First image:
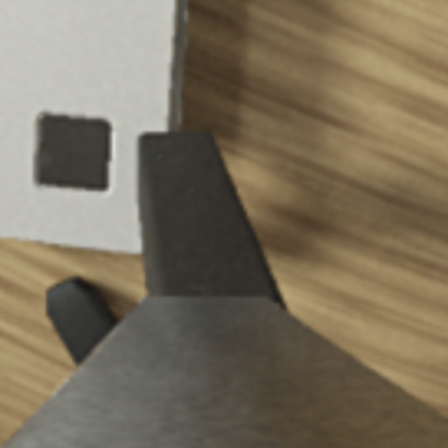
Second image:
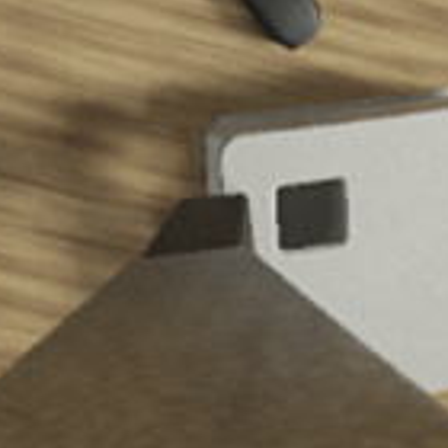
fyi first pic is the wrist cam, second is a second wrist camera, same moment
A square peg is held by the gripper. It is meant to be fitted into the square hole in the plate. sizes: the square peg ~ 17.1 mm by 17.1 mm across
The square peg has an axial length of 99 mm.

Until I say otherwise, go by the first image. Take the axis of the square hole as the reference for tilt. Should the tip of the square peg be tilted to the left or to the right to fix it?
The tip should be tilted to the right.

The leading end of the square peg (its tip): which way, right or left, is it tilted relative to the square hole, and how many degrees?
Left, 11°

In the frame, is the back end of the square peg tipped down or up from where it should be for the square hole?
down

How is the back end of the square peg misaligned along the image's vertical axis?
Tilted down

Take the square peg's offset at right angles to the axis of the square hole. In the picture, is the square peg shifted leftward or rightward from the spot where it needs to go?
It's shifted rightward.

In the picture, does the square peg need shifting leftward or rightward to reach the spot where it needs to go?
It needs shifting leftward.
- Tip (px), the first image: (175,168)
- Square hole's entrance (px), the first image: (73,154)
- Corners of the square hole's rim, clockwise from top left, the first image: (39,113), (112,120), (108,194), (36,186)
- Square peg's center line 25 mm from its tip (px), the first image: (186,214)
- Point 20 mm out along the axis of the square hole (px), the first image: (49,172)
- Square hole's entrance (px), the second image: (311,216)
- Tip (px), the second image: (216,231)
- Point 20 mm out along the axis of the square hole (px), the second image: (336,242)
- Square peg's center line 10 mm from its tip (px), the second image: (213,240)
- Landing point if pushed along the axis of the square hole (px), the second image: (214,227)
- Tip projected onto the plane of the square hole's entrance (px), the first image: (176,166)

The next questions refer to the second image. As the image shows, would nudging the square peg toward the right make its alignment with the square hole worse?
No

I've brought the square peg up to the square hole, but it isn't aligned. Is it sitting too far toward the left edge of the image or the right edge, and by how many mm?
The left edge, 24 mm

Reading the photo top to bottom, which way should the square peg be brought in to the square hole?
Toward the top
